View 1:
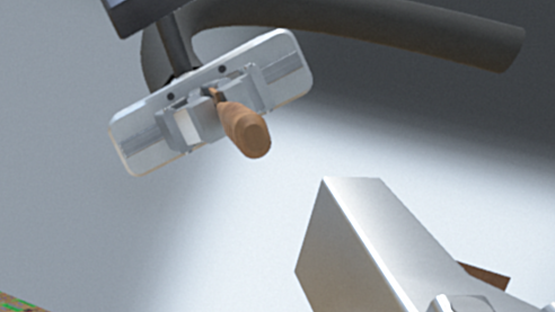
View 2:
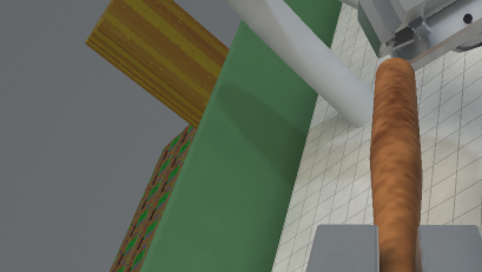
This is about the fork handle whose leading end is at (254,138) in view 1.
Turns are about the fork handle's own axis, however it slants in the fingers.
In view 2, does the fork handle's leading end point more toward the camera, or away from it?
Away
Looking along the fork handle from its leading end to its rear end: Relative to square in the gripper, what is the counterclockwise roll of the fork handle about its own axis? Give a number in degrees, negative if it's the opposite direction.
-6
